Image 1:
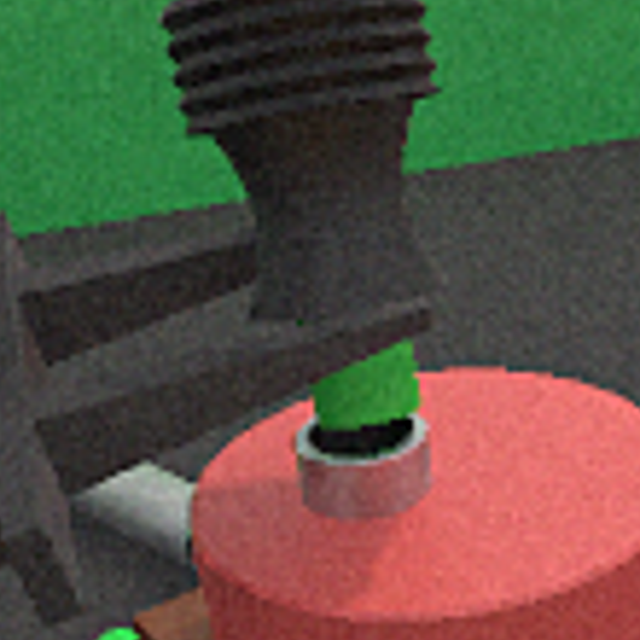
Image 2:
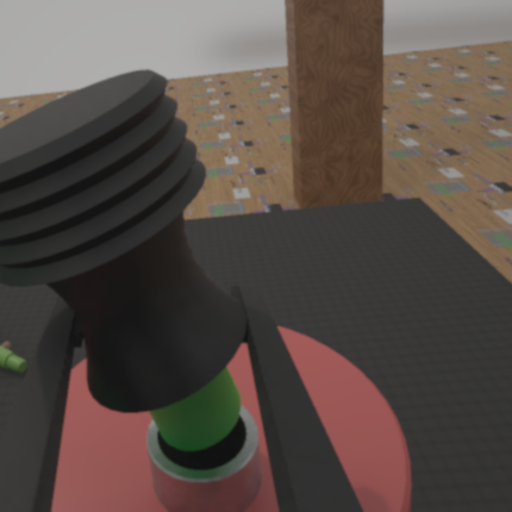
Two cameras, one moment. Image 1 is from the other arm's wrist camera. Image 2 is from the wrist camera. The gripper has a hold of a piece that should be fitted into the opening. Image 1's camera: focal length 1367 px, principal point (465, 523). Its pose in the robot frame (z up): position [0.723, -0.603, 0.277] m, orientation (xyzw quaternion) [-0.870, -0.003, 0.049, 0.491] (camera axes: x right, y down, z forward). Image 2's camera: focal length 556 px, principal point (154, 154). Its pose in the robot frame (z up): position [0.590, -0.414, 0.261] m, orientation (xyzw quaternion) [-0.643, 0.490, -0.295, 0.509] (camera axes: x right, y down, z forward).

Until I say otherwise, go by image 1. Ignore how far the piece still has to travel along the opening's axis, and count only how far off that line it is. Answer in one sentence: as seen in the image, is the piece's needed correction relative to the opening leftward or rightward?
Its needed correction is leftward.
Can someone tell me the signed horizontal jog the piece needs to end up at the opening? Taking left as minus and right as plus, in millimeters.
-2.2 mm
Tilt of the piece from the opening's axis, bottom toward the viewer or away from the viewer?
toward
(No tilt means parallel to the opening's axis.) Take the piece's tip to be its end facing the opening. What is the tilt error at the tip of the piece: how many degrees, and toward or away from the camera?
16° toward the camera
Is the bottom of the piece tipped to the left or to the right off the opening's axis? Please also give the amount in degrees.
right, 3°
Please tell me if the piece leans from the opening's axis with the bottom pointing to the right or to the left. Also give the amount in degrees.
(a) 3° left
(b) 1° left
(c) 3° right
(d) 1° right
c
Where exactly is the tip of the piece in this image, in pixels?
(370, 415)
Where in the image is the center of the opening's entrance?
(359, 431)
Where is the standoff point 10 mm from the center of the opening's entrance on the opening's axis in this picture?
(353, 382)
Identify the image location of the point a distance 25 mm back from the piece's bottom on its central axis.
(344, 280)
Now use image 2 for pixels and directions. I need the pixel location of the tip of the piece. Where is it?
(201, 414)
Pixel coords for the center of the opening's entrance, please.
(201, 432)
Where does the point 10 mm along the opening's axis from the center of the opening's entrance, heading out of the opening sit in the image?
(197, 395)
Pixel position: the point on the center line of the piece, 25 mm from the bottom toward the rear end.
(157, 327)
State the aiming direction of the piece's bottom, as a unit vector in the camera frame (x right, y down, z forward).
[0.40, 0.87, 0.29]
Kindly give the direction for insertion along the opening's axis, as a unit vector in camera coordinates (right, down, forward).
[0.12, 0.94, 0.31]
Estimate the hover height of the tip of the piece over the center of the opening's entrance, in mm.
2.8 mm
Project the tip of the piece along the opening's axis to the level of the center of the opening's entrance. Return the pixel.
(202, 424)
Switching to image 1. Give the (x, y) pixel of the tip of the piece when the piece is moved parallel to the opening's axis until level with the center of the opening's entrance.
(371, 429)
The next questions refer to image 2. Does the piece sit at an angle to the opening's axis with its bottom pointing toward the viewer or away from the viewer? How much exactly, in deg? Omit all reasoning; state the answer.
0°
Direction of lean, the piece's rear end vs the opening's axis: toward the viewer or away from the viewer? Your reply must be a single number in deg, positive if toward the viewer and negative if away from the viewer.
0
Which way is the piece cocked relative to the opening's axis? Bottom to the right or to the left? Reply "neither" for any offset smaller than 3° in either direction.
right
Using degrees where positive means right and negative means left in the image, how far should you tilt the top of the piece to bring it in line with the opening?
17°
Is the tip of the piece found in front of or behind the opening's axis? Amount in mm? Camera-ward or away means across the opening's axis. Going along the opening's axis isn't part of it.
behind, 2.2 mm
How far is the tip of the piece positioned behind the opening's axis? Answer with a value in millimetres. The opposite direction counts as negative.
2.2
